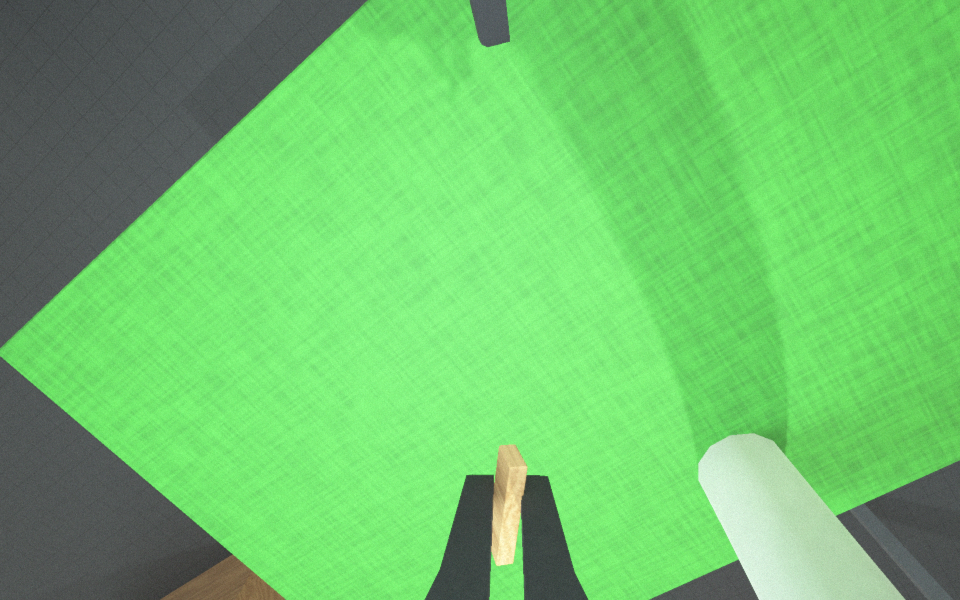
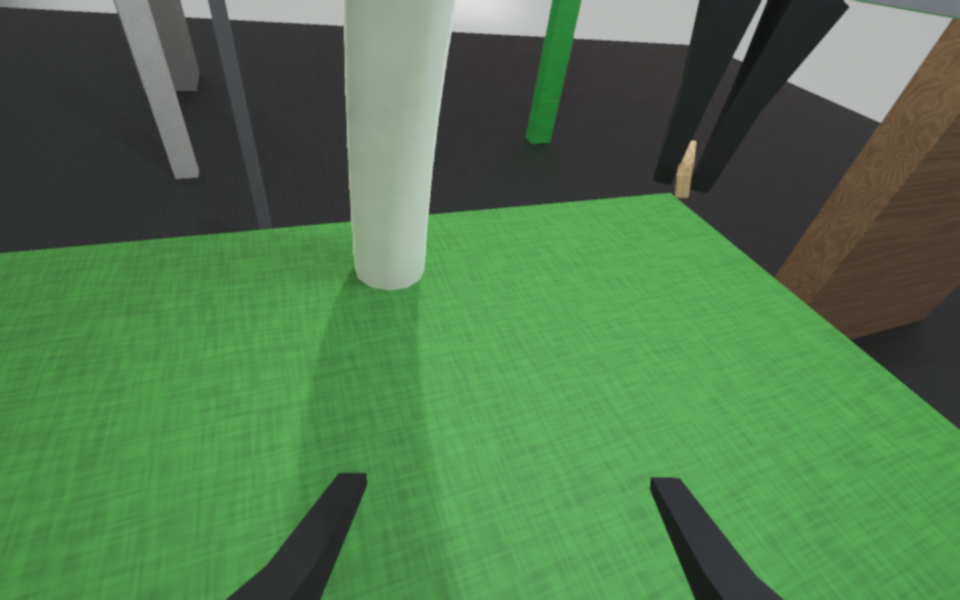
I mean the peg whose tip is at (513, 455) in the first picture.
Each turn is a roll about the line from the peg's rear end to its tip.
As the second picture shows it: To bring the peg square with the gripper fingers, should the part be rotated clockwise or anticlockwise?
Clockwise
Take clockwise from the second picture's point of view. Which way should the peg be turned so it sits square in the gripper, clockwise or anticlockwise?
Clockwise
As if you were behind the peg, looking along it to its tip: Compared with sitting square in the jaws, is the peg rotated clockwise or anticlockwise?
Clockwise
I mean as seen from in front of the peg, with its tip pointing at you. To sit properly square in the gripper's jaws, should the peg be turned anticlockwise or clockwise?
Clockwise
